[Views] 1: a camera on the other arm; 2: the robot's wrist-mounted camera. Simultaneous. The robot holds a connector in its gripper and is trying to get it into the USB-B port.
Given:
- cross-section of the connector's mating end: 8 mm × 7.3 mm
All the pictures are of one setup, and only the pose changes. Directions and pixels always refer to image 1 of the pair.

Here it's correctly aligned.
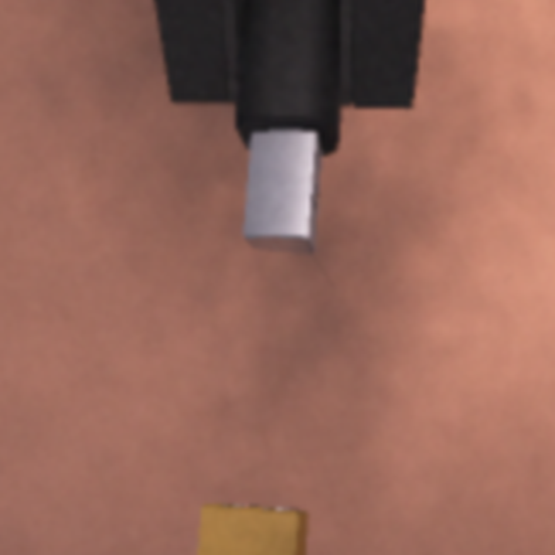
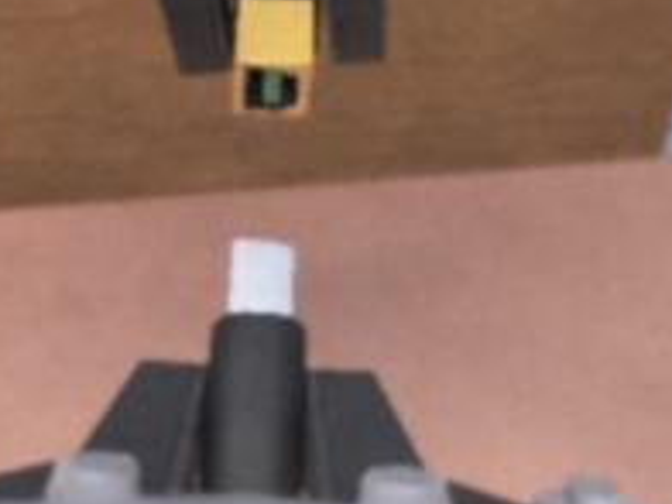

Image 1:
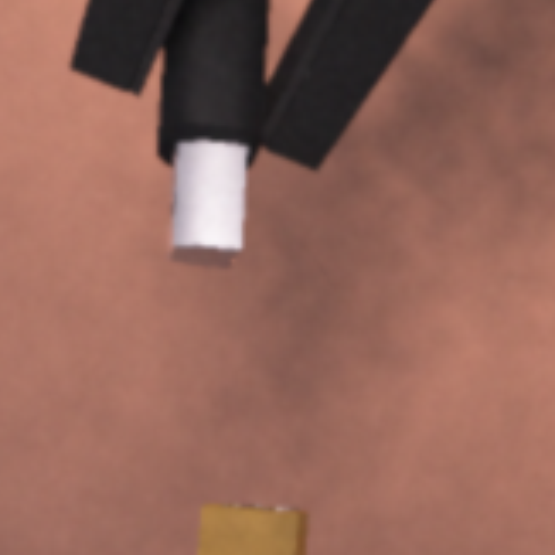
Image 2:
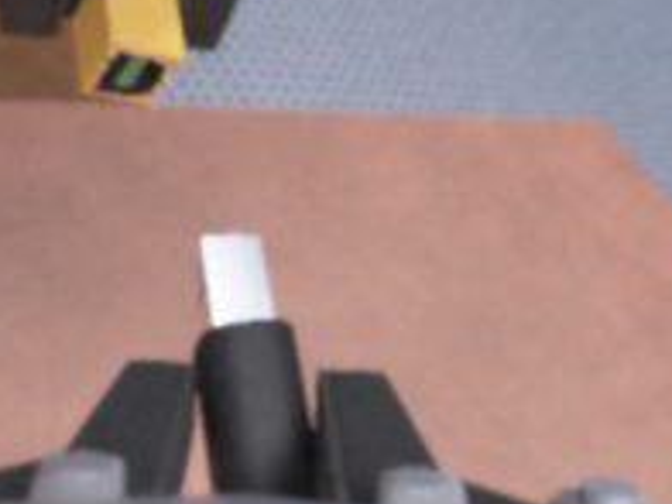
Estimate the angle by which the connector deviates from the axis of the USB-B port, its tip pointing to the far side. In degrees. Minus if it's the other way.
-4
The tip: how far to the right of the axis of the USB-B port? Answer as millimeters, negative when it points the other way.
-8

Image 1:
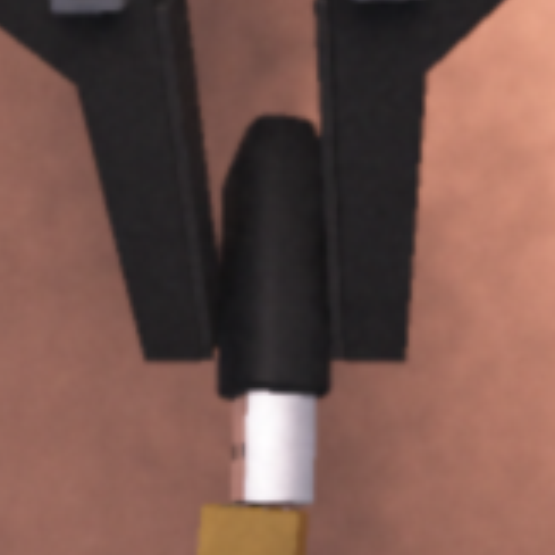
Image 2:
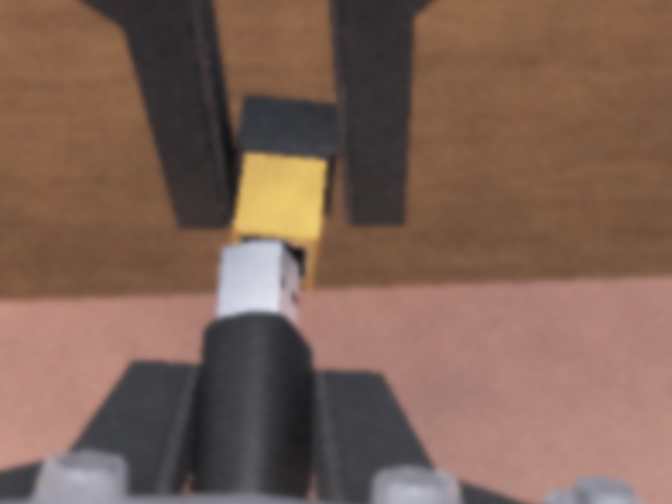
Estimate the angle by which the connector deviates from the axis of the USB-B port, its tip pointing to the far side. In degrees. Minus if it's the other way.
-3
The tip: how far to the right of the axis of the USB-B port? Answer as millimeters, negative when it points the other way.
+1

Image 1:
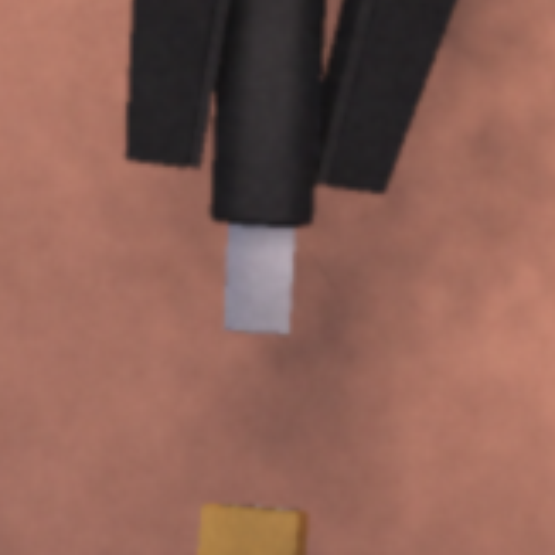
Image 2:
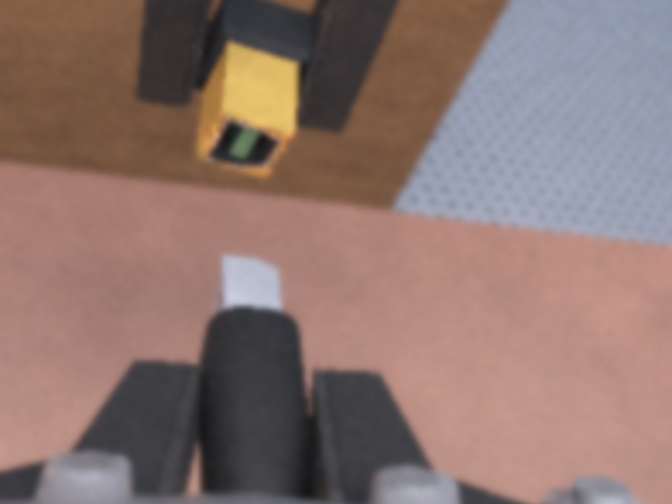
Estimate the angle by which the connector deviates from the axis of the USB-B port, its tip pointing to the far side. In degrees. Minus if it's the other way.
+17
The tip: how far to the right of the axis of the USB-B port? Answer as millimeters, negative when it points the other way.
-2
